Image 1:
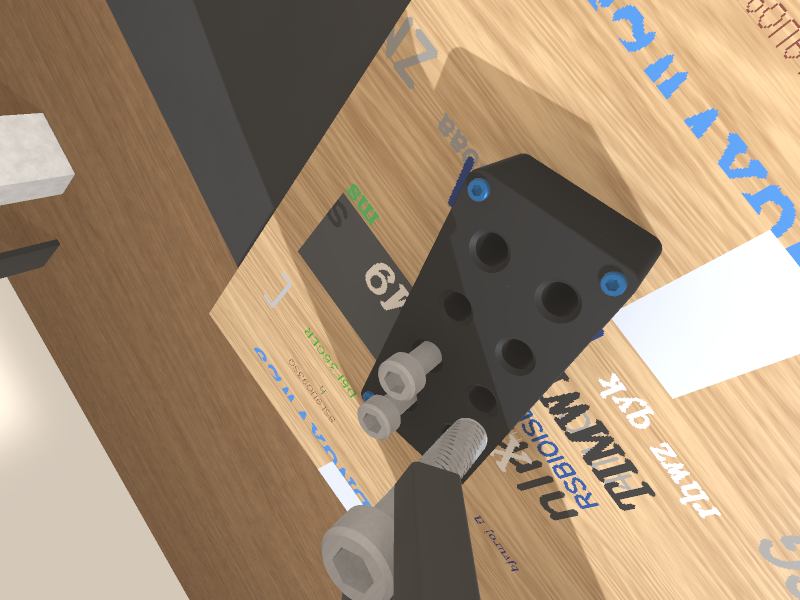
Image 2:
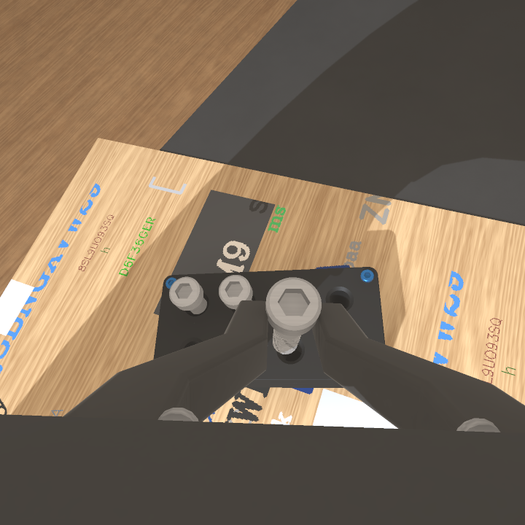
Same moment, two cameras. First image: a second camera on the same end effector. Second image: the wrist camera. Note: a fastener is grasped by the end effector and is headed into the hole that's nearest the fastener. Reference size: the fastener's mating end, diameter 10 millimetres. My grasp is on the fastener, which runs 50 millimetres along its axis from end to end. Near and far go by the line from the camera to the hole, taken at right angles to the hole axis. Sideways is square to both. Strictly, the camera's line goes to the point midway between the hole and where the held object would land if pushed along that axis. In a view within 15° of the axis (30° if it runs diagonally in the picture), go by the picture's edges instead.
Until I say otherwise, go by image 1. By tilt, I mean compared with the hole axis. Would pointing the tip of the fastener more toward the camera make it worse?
No
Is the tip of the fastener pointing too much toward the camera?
No
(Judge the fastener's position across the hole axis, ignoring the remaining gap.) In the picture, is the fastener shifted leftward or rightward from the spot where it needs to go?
It's shifted rightward.
